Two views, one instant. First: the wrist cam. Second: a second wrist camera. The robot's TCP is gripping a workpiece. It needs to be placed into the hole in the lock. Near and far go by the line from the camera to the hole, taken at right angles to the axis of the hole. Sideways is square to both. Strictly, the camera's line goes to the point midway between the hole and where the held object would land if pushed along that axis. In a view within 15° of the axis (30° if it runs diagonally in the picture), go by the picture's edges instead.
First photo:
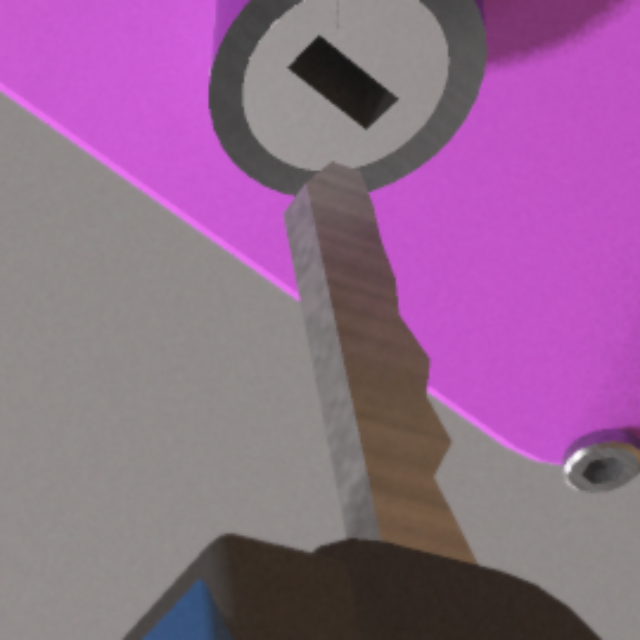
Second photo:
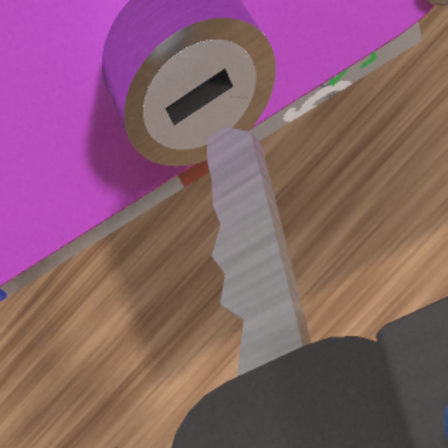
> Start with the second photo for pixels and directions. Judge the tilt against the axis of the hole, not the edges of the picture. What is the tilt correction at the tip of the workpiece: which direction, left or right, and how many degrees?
Left, 10°

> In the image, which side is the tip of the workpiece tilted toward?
Right

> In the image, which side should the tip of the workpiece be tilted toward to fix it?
Left

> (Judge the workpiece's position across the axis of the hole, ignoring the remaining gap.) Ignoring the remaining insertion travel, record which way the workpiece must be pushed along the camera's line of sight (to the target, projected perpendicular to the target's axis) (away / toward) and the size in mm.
Away, 1 mm

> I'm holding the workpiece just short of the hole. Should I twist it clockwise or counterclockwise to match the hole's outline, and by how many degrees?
Clockwise, 11 degrees.

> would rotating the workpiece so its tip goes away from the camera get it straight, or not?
yes

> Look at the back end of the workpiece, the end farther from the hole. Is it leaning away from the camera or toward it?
Away
